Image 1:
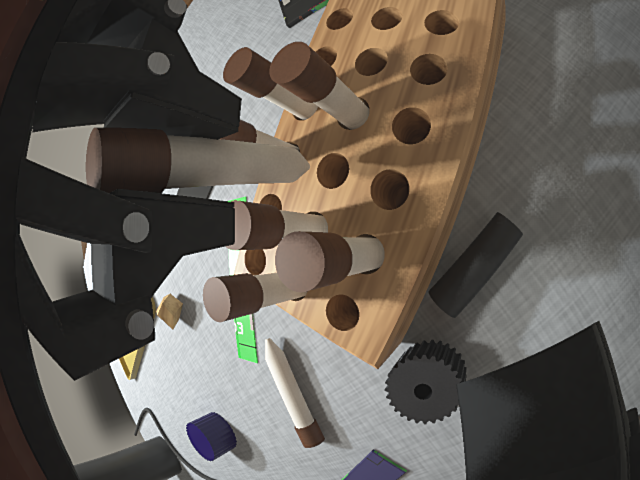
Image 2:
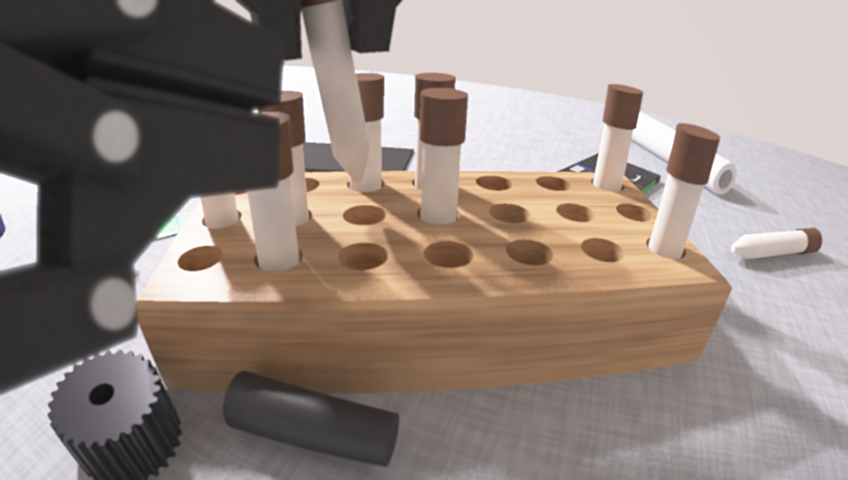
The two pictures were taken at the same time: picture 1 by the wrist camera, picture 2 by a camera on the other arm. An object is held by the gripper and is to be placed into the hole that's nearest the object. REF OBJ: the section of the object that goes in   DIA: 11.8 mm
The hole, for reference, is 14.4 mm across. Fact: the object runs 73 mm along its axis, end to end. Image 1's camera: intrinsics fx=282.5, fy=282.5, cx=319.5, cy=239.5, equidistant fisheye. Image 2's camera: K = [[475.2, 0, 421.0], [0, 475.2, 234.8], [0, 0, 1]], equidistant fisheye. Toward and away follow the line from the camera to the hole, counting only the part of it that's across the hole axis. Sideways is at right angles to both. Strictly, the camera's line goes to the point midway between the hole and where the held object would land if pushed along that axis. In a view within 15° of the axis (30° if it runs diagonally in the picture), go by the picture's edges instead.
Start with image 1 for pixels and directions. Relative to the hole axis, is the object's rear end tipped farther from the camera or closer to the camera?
closer
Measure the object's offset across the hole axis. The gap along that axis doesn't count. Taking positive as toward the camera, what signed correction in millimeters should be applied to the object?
+4.4 mm
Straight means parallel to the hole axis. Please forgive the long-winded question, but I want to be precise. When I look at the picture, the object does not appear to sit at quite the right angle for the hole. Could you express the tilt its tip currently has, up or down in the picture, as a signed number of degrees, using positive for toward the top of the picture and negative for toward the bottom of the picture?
+9°
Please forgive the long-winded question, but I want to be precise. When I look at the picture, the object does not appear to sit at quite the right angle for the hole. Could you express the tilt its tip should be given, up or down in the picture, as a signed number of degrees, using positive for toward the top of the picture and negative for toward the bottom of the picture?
-9°
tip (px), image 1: (306, 166)
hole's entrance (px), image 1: (332, 170)
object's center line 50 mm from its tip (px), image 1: (186, 162)
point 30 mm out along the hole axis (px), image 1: (283, 150)
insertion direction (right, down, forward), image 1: [0.52, 0.00, 0.85]
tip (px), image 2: (358, 180)
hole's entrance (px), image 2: (364, 214)
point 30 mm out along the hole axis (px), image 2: (362, 126)
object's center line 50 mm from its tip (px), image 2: (326, 29)
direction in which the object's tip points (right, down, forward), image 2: [0.13, 0.81, 0.58]
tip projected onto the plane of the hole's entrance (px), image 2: (359, 208)
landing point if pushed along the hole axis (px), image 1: (321, 172)
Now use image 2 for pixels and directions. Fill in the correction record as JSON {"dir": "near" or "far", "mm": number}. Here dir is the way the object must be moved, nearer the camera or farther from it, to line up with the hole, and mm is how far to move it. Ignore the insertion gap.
{"dir": "near", "mm": 4.6}
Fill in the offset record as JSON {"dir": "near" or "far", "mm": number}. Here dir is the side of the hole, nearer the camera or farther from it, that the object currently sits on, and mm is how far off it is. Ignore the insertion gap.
{"dir": "far", "mm": 4.6}
